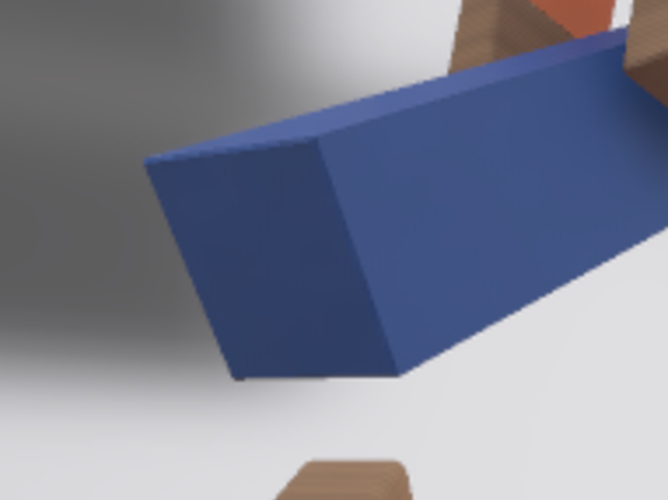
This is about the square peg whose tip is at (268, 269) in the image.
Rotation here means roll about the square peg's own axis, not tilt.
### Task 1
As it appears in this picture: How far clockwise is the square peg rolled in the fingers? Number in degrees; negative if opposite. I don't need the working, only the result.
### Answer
9
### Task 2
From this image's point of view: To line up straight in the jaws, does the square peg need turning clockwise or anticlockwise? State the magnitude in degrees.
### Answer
9 degrees anticlockwise
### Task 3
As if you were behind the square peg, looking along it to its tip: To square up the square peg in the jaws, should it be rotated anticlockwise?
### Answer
no
